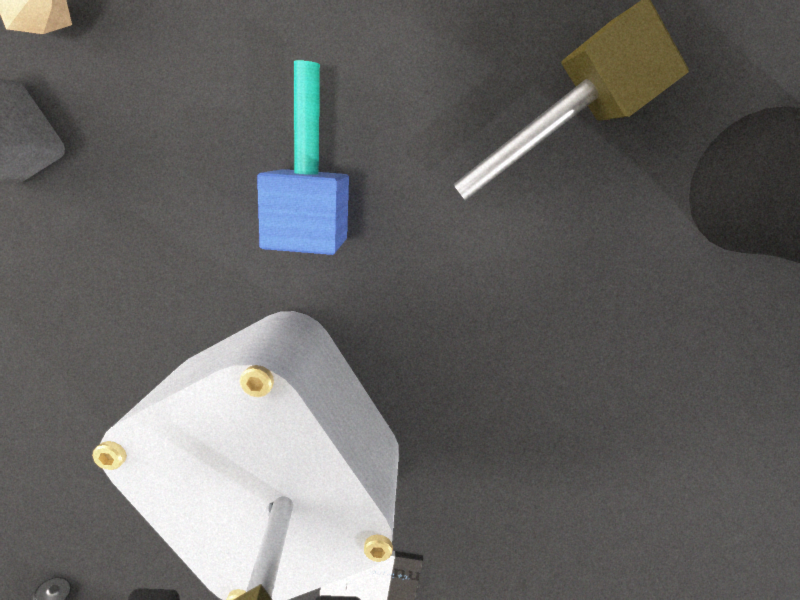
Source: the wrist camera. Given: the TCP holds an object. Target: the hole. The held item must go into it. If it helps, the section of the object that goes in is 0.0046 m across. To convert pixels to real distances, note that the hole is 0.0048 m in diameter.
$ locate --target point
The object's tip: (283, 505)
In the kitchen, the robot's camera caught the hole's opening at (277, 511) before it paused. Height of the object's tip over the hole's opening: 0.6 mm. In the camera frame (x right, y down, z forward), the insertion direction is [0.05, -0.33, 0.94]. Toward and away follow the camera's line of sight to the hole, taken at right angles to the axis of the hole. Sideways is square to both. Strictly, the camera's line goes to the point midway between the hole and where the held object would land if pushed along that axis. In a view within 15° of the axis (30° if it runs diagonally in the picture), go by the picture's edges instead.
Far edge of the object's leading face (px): (279, 514)
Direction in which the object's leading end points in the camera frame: [-0.08, -0.17, 0.98]
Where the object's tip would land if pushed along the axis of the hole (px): (283, 503)

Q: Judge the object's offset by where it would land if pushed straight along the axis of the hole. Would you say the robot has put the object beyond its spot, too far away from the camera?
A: No

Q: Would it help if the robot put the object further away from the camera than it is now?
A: Yes

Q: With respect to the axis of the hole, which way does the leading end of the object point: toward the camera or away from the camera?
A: Away

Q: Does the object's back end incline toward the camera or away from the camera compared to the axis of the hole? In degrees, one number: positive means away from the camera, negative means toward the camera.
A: -12

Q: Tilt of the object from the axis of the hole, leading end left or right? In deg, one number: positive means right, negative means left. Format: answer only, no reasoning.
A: -4

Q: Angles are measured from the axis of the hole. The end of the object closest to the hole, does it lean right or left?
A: It leans left.

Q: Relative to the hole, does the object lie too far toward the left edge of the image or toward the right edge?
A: It lies too far toward the right edge.

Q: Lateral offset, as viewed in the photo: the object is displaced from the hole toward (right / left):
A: Right
